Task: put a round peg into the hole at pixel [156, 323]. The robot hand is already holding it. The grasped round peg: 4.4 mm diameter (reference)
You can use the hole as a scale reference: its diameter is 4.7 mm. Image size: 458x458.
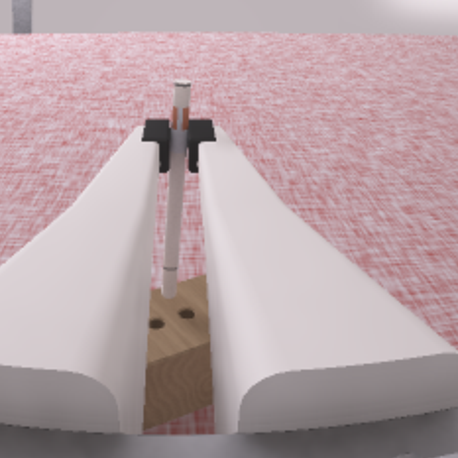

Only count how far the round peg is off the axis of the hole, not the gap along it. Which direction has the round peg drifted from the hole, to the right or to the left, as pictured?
It has drifted to the right.

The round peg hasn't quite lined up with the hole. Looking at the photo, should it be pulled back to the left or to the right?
It should be pulled back to the left.

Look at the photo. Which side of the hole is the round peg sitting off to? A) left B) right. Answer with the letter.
B

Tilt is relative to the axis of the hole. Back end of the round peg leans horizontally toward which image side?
Right

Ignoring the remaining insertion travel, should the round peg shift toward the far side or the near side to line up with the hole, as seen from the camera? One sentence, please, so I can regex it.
It should shift toward the near side.
